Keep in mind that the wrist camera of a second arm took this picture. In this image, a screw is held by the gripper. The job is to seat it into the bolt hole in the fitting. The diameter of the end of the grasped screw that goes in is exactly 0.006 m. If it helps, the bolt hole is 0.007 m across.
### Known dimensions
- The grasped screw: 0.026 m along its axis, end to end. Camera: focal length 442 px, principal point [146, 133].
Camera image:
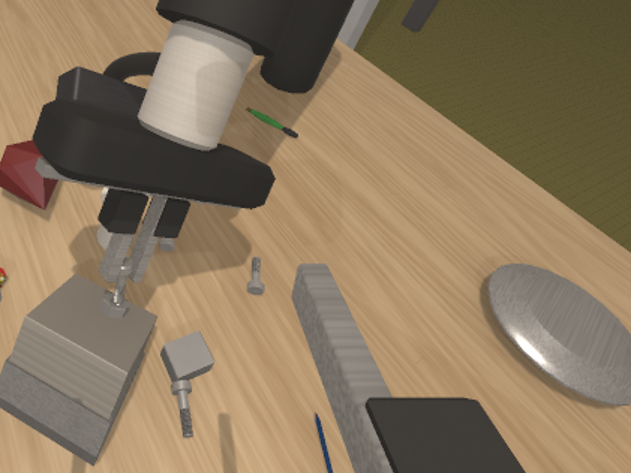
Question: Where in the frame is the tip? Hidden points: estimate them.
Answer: [118, 301]
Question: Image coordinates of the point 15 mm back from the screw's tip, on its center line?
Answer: [121, 278]
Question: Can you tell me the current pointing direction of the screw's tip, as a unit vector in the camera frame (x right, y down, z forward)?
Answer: [-0.11, 0.95, 0.30]
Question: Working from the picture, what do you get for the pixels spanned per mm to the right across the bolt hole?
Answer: 1.8
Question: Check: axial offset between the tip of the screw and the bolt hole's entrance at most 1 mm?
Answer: Yes
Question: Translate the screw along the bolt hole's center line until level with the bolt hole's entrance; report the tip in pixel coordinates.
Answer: [118, 302]
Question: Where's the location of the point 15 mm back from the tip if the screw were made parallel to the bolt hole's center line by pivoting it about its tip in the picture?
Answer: [127, 278]
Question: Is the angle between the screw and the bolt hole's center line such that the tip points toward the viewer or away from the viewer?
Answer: Away
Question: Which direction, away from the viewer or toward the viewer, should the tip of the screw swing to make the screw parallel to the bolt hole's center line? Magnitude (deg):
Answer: 11 deg toward
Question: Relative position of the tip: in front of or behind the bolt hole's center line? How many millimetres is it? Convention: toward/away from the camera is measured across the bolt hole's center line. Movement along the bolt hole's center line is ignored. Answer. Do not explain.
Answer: 1 mm in front
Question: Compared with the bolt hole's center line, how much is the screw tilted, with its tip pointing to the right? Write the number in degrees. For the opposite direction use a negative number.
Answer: 13
